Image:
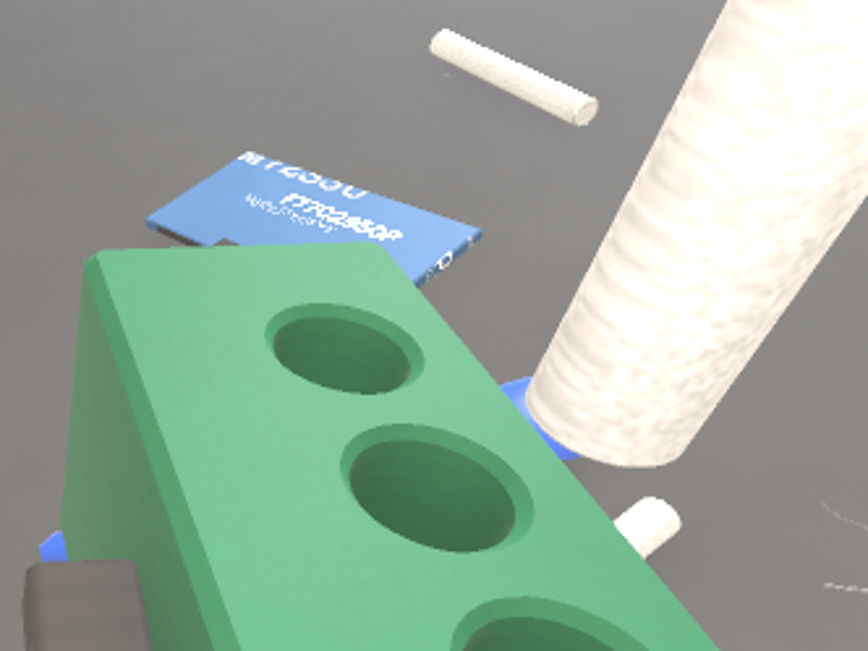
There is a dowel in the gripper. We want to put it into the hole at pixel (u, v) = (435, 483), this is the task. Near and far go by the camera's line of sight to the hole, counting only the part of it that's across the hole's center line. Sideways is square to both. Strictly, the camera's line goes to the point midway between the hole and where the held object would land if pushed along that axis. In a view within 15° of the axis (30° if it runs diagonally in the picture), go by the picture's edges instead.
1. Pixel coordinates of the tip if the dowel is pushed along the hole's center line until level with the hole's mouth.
(546,509)
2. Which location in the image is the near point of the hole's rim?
(406,529)
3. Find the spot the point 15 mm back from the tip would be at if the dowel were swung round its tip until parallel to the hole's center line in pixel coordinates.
(741,190)
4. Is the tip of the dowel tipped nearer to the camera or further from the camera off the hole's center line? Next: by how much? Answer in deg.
2° further
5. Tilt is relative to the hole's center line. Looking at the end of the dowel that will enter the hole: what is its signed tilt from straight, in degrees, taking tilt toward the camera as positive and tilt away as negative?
-2°
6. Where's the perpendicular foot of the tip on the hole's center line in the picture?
(477,394)
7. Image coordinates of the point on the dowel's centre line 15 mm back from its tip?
(739,193)
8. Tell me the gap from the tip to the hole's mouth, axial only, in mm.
8
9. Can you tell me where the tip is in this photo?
(600,421)
